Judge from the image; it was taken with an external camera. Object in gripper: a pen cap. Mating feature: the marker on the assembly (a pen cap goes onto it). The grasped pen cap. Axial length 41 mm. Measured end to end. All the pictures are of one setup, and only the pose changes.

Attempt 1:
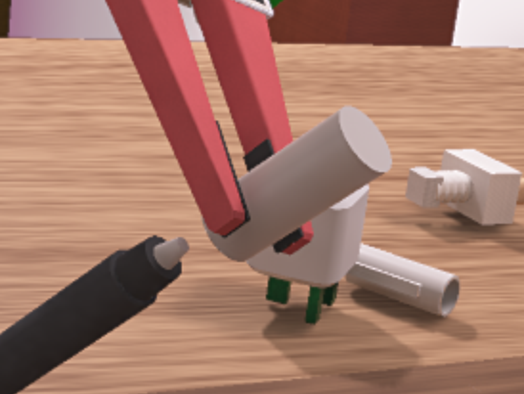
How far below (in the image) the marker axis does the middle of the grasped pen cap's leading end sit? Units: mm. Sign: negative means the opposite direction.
3

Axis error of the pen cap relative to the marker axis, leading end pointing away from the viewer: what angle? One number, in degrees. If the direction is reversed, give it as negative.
-1

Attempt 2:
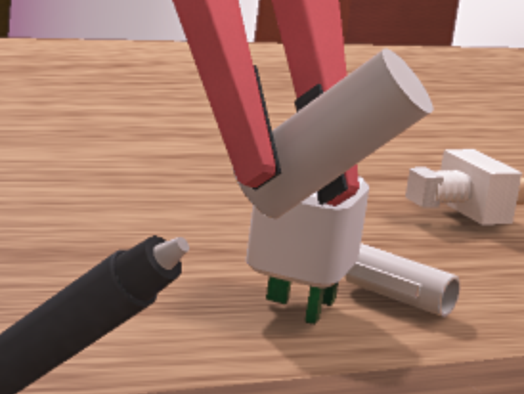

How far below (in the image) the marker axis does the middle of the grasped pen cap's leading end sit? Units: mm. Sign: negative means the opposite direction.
-1

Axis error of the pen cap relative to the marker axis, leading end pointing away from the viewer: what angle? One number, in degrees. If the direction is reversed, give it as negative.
-9

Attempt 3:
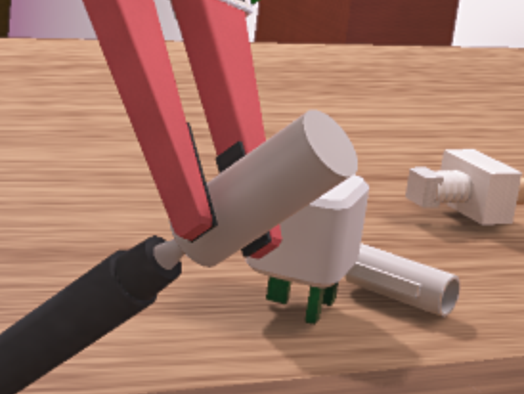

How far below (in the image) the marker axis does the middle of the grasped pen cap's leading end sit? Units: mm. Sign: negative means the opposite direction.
0

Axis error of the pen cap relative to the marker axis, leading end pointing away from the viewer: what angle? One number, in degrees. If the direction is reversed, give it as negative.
0

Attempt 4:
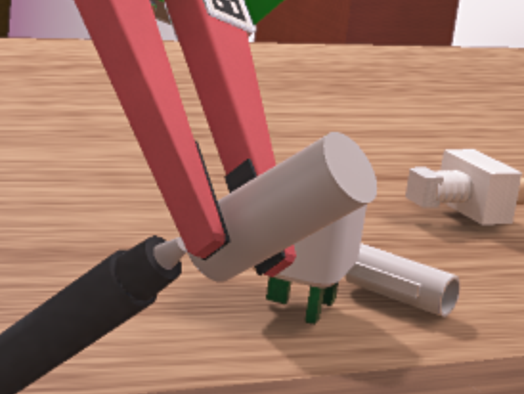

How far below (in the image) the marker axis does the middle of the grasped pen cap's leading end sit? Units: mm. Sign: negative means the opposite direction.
4

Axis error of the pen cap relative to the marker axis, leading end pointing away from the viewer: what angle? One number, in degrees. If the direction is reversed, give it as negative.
2

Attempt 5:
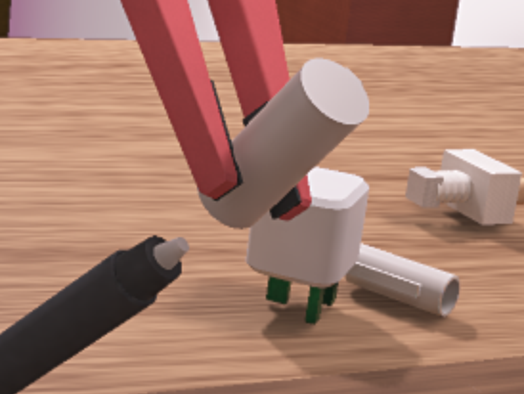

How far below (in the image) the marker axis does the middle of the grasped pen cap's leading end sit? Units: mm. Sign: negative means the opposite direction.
-3

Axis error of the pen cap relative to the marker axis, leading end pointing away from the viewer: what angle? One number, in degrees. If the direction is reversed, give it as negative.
11

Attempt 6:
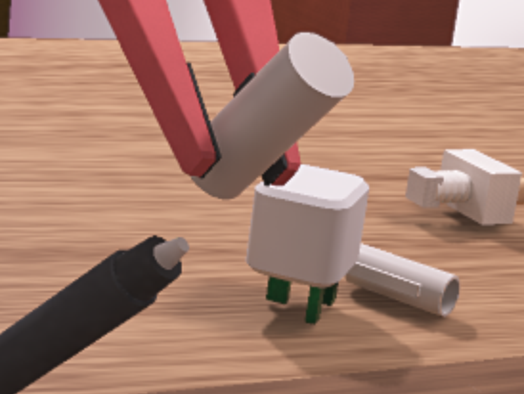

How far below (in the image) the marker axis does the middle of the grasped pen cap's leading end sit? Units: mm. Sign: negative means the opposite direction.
-10

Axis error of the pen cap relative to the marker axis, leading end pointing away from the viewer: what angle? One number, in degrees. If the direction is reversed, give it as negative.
10

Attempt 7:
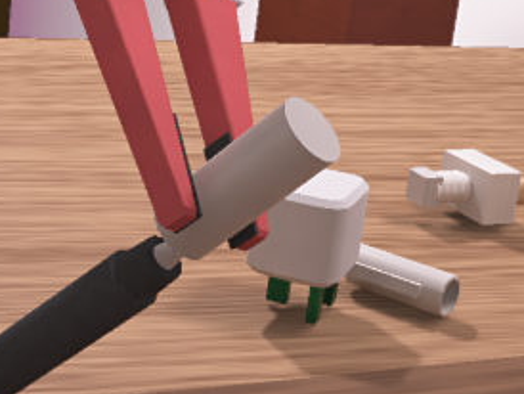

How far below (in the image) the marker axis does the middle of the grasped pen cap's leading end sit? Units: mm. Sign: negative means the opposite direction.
-3

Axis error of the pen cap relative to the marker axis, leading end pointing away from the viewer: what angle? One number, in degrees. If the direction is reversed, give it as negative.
-1

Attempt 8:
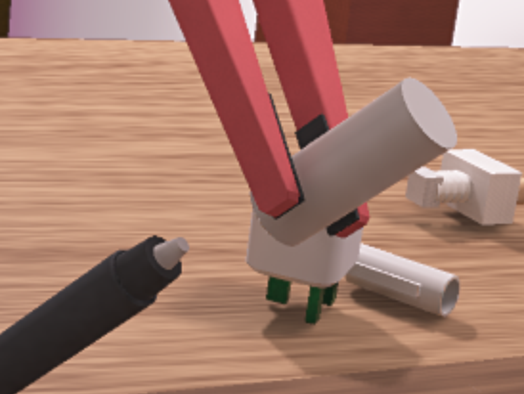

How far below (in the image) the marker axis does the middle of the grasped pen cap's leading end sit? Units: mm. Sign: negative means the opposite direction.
6

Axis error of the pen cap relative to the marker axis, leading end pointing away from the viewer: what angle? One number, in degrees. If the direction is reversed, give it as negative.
-1
